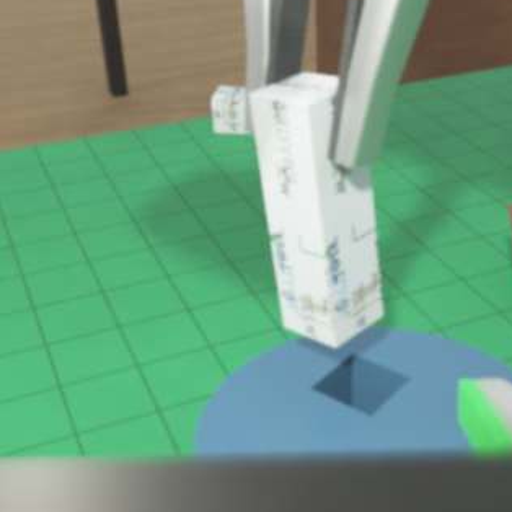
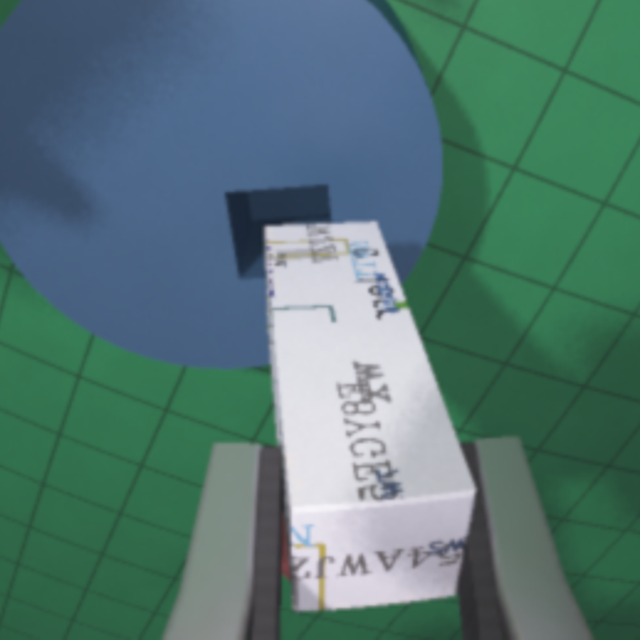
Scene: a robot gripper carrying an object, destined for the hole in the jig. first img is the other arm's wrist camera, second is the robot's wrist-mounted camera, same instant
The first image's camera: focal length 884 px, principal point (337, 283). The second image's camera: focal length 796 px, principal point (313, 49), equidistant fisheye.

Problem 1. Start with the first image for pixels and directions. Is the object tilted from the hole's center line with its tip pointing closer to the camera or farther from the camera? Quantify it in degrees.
Closer, 4 degrees
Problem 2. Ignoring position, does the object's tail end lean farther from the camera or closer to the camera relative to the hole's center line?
Farther
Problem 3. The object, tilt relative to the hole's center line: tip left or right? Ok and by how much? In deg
Right, 6 degrees
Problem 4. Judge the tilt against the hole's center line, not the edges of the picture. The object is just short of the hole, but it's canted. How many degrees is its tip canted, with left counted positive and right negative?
-6°
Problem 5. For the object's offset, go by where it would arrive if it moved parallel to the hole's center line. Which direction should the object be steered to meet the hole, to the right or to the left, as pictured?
It should be steered to the right.
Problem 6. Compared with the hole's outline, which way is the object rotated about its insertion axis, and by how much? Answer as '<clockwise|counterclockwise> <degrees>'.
clockwise 6
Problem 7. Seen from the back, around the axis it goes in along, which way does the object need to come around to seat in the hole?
Counterclockwise
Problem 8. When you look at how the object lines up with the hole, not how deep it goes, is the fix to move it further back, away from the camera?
No
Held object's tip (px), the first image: (333, 322)
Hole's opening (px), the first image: (361, 383)
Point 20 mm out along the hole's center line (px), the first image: (362, 320)
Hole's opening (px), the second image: (282, 233)
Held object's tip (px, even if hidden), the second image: (320, 270)
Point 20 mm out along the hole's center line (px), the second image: (274, 291)
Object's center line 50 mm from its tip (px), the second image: (365, 486)
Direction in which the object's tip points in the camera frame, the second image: [-0.09, -0.25, 0.96]
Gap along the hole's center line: 17 mm
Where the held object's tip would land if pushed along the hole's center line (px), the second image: (322, 223)
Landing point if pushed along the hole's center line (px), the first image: (334, 375)
